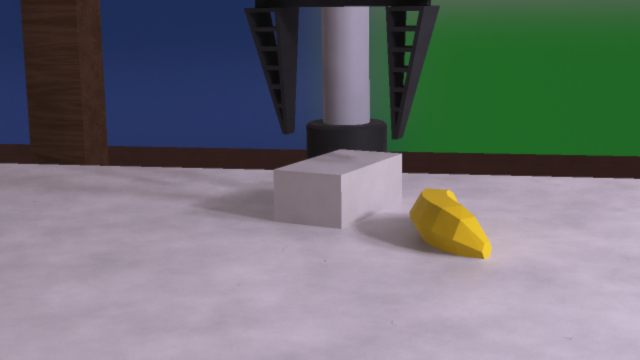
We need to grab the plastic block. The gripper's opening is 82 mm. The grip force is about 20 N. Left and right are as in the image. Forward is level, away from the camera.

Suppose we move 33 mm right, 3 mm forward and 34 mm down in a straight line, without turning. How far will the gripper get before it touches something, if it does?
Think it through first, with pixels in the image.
Path of the gripper's tip: (341, 135) to (386, 180)
Height above the table: 57 mm to 22 mm
After 27 mm, a finger hits the plastic block at (309, 158).
Answer: About 27 mm
